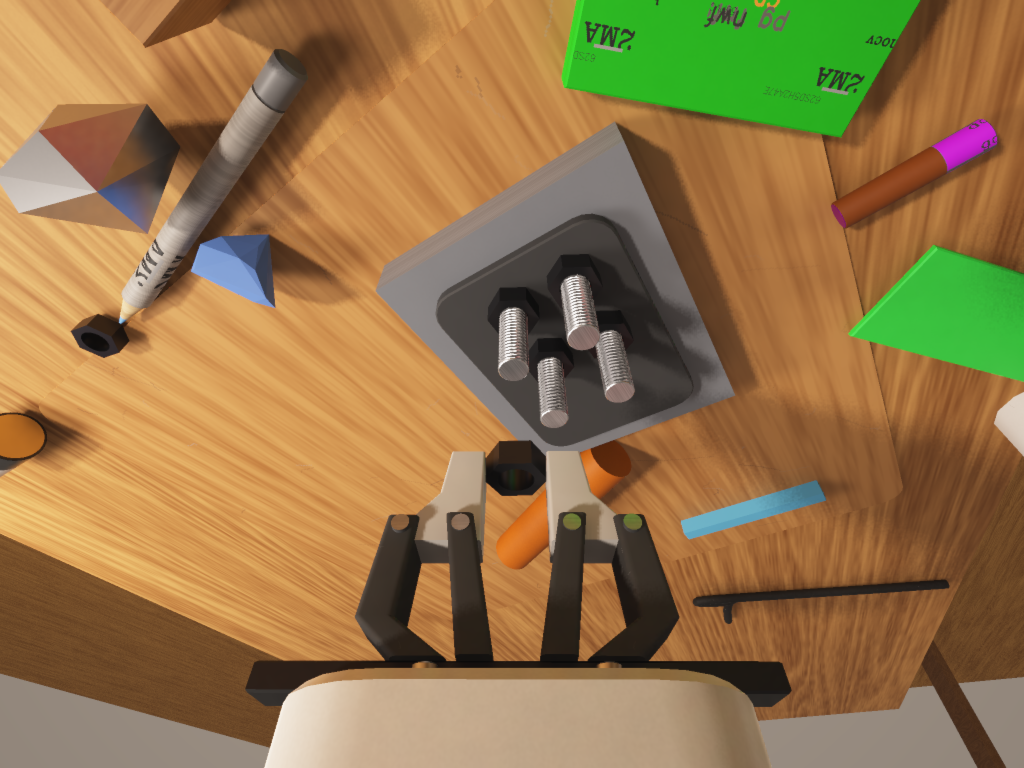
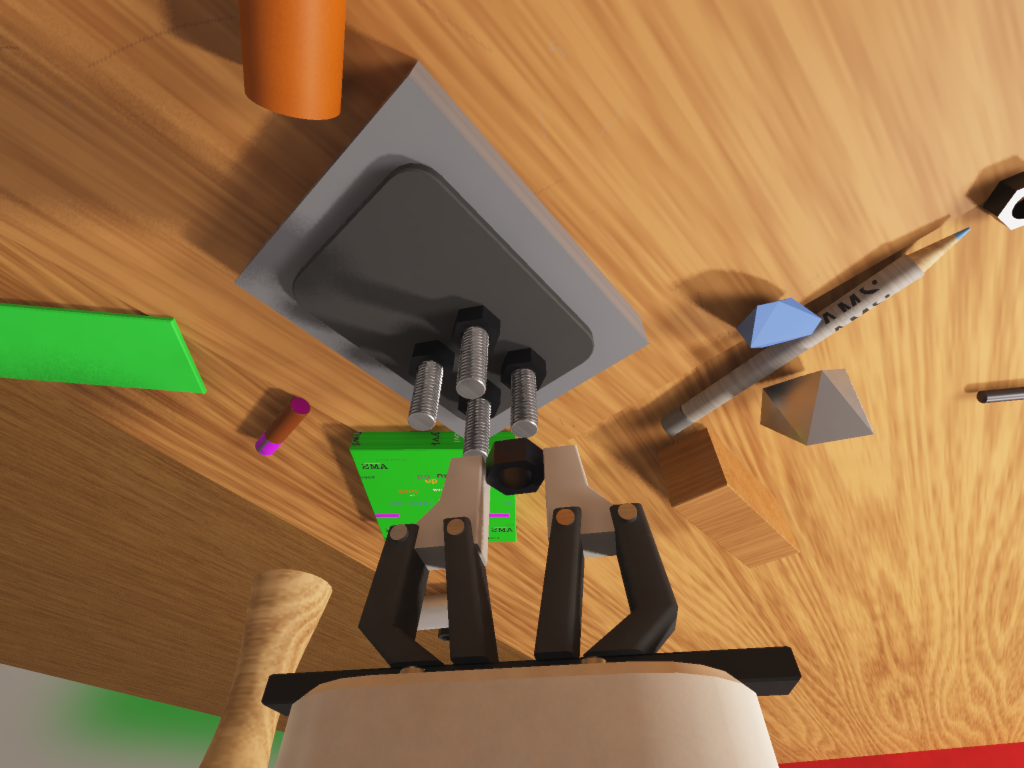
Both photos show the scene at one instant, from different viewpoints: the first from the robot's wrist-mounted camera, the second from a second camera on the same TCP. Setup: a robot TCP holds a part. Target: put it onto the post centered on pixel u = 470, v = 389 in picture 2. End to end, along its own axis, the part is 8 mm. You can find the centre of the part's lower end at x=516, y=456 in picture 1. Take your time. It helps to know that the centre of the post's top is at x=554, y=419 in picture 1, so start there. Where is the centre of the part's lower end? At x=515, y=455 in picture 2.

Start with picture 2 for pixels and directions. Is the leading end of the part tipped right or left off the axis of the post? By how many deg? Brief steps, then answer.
Leading end at x=515, y=455
10 mm back along its center line: x=515, y=482
If it were straight, that would be at x=515, y=482
The difference has a component of 0.0 px left
At about 3.48 px/mm, that's 0.0 / 3.48 = 0.0 mm
Its tail end leans asin(0.0 / 10) = 0° that way
So: 0°
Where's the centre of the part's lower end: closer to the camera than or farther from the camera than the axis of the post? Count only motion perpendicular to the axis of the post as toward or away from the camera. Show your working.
Picture 2: leading end at x=515, y=455, post at x=470, y=389
Picture 1: leading end at x=516, y=456, post at x=554, y=419
Let g be the gap along the axis, d the offset away from picture 2's camera, and s the offset to the right in picture 2
s ≈ 14.9 mm
In picture 2 it looks 18.6 mm out along the axis: 0.7 g + 0.71 d - 0.05 s = 18.6
In picture 1 it looks 10.4 mm out along the axis: 0.74 g - 0.63 d - 0.22 s = 10.4
Solving: g = 22.7 mm, d = 4.9 mm
So: farther
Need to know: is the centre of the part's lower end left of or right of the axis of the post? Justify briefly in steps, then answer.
Leading end at x=515, y=455, post at x=470, y=389
Gap along the axis ≈ 22.6 mm
Pushed straight on, it lands at x=515, y=401
Its miss has a component of 45.1 px right
Scale that way ≈ 3.03 px/mm
Offset = 45.1 / 3.03 = 14.9 mm
So: right
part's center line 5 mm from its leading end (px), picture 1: x=516, y=470
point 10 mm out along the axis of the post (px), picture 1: x=556, y=441
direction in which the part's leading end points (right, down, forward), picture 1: [0.00, -0.70, 0.72]
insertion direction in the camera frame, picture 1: [0.00, -0.70, 0.72]
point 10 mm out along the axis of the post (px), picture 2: x=468, y=411
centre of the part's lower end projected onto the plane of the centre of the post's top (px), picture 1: x=515, y=403
